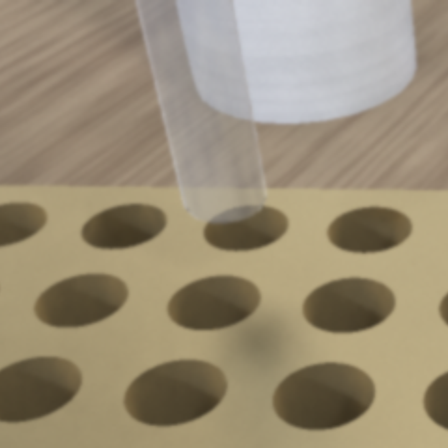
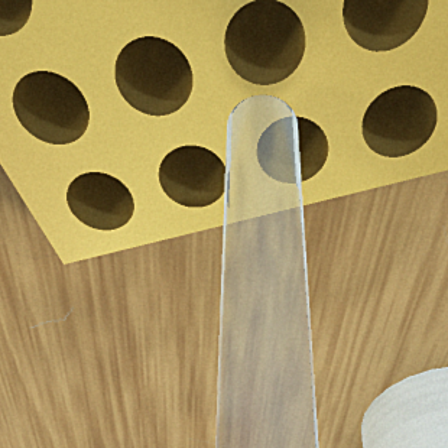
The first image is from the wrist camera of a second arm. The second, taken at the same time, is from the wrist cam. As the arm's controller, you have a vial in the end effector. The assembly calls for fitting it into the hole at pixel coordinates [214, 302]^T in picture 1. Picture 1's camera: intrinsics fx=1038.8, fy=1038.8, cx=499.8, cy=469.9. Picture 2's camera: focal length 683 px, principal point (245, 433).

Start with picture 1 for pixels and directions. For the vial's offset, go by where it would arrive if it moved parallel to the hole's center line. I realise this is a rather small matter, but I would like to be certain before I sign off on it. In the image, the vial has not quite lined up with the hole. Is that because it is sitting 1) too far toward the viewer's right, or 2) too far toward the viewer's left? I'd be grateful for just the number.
1
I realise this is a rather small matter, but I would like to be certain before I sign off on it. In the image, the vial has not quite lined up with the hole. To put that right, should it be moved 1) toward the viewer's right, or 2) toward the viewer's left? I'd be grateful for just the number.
2
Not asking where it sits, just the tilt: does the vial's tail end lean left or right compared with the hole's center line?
right
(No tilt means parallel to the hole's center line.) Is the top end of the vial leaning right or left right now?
Right
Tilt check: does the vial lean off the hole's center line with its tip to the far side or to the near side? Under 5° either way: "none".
none
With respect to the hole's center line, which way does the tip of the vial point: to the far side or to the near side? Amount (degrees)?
3° to the near side
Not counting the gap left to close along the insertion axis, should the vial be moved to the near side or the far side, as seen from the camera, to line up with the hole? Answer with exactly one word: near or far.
near
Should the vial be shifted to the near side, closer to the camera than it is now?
Yes
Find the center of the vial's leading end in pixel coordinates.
(226, 204)
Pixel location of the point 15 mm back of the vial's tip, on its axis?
(205, 101)
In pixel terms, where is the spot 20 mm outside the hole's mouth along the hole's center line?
(181, 178)
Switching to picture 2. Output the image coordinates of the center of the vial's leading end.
(262, 125)
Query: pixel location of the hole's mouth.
(264, 44)
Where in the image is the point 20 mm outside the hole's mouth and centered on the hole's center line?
(265, 104)
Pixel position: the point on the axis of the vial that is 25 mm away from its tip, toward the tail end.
(263, 225)
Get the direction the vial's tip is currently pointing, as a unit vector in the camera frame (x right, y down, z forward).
[0.01, -0.83, 0.56]
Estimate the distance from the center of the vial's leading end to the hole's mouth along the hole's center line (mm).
11.7
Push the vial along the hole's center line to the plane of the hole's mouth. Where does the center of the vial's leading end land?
(261, 90)
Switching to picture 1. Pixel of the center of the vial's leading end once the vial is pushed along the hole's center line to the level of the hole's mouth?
(243, 273)
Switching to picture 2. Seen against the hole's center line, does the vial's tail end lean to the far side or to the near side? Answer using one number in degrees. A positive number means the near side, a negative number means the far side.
-3
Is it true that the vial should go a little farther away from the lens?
No
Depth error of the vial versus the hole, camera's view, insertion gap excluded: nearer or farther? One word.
farther
